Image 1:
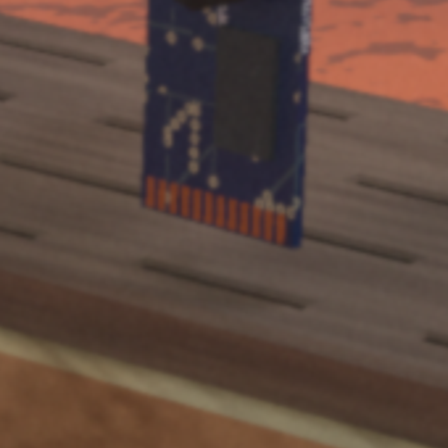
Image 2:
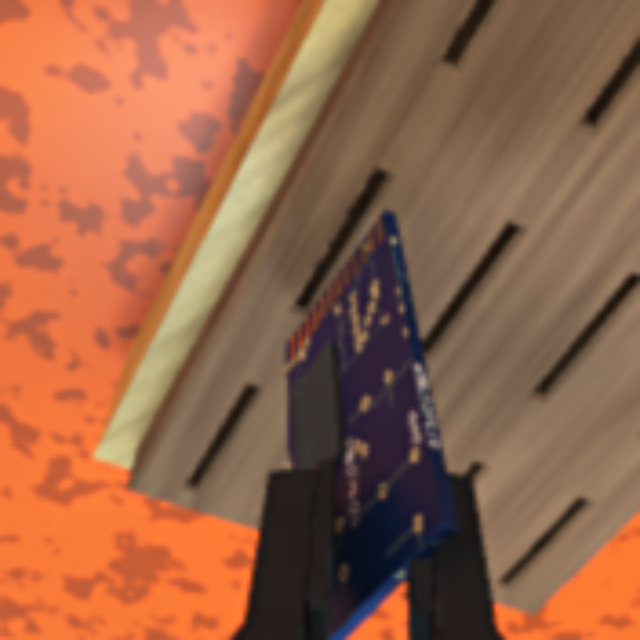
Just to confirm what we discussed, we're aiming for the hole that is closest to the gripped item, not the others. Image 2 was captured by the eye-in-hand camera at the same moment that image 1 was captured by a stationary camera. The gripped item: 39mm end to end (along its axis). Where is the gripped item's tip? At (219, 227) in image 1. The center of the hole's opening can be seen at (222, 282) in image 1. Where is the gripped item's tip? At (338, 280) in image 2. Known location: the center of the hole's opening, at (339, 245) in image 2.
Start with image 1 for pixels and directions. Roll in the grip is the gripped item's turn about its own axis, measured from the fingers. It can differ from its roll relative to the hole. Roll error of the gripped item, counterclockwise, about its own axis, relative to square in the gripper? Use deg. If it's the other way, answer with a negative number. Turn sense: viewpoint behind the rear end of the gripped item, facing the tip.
-30
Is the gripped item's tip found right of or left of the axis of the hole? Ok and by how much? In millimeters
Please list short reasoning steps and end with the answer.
Tip at (219, 227), hole at (222, 282)
Gap along the axis ≈ 6.9 mm
Pushed straight in, it lands at (222, 282)
Its miss has a component of 0.3 px left
Scale that way ≈ 8.49 px/mm
Offset = 0.3 / 8.49 = 0.0 mm
Answer: 0.0 mm
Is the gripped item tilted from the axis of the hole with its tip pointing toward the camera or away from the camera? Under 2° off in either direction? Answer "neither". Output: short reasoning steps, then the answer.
Tip at (219, 227)
20 mm back along its center line: (226, 60)
If it were straight, that would be at (213, 63)
The difference has a component of 4.1 px away from the camera
At about 2.47 px/mm, that's 4.1 / 2.47 = 1.7 mm
Its rear end leans asin(1.7 / 20) = 5° that way, so its tip points toward the camera
Answer: toward
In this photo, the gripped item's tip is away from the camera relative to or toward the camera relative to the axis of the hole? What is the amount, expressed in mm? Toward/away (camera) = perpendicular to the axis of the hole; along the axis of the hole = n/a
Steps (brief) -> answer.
Image 1: tip at (219, 227), hole at (222, 282)
Image 2: tip at (338, 280), hole at (339, 245)
Let g be the gap along the axis, d the offset away from image 1's camera, and s the offset to the right in image 1
s ≈ 0.0 mm
In image 1 it looks 6.5 mm out along the axis: 0.94 g + 0.33 d = 6.5
In image 2 it looks 0.0 mm across the axis (right is positive): 0.94 d + 0.33 s = 0.0
Solving: g = 6.9 mm, d = 0.0 mm
Answer: 0.0 mm
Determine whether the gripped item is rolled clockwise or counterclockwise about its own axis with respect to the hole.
clockwise
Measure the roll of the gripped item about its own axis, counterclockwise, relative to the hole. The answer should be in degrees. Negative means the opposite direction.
-4
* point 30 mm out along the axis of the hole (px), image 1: (212, 37)
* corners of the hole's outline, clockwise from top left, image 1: (136, 264), (147, 259), (311, 302), (300, 306)
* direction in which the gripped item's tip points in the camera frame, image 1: [-0.03, 0.96, 0.29]
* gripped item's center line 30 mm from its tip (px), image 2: (360, 507)
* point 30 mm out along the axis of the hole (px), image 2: (331, 437)
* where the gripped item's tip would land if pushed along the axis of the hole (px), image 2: (339, 245)
